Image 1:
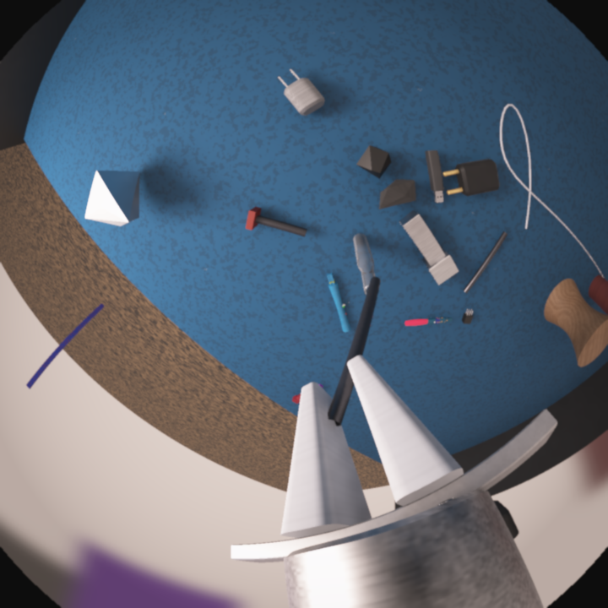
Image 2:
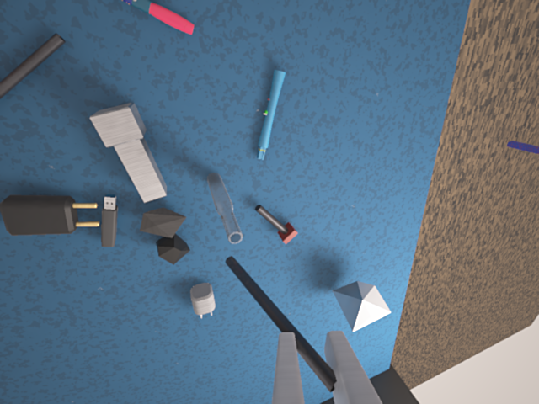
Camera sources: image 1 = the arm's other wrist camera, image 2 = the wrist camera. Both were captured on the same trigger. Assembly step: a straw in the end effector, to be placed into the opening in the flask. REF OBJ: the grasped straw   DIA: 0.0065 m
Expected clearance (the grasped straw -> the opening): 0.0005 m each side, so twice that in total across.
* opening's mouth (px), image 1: (371,291)
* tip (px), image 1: (375,281)
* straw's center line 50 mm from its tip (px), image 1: (358,343)
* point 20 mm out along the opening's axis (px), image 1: (375,308)
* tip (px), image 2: (229,260)
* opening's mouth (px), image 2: (235,238)
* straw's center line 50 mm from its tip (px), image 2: (275,314)
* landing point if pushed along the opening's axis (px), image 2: (227,252)
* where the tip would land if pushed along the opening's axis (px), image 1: (373,274)
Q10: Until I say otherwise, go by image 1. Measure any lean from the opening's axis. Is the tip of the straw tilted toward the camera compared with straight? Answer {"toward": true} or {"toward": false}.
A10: {"toward": true}
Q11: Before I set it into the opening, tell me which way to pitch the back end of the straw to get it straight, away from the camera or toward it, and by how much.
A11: Toward the camera by 4.1°
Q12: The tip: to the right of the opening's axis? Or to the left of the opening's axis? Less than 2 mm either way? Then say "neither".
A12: right
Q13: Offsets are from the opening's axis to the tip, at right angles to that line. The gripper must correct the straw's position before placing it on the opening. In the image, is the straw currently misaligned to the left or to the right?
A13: To the right
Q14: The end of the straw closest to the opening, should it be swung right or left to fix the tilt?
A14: It should be swung left.
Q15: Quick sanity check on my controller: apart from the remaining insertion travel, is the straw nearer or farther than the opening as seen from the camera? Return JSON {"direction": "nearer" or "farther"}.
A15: {"direction": "nearer"}
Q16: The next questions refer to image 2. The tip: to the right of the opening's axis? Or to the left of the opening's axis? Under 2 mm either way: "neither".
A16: left
